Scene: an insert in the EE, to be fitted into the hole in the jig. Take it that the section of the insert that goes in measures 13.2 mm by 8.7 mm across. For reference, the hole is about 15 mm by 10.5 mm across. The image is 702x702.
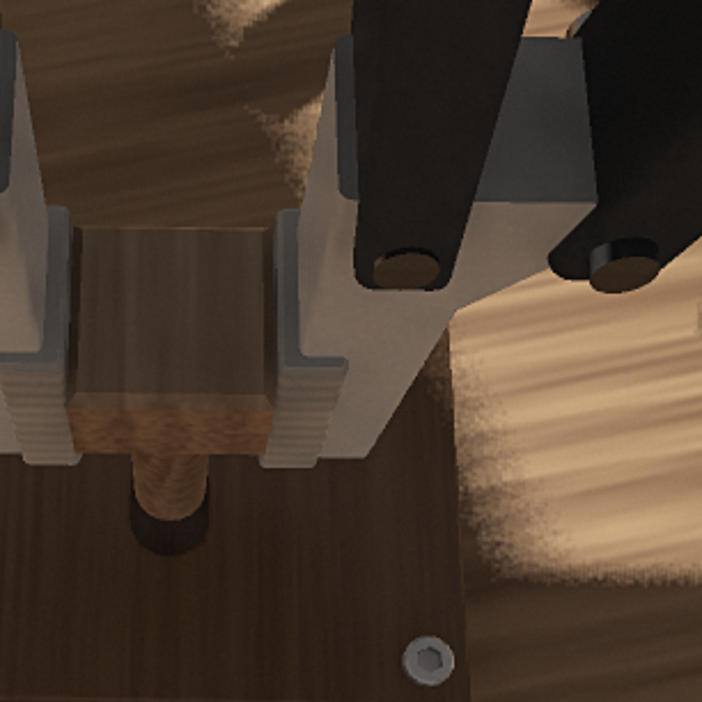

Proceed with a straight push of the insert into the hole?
Yes. It's lined up and straight, so guide it straight in.
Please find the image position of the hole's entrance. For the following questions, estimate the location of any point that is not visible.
(169, 500)
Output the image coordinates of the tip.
(170, 470)
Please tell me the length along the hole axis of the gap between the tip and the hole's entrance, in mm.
10.4
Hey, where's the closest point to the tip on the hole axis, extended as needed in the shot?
(170, 469)
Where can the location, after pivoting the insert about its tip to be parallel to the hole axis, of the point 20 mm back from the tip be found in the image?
(171, 395)
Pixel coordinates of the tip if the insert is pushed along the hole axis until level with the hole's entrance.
(169, 501)
